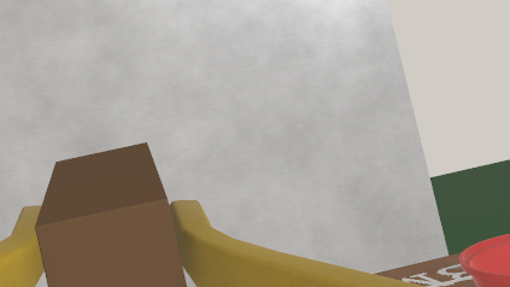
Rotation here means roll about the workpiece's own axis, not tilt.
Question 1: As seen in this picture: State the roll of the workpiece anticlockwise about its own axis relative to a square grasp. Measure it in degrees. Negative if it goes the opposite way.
10
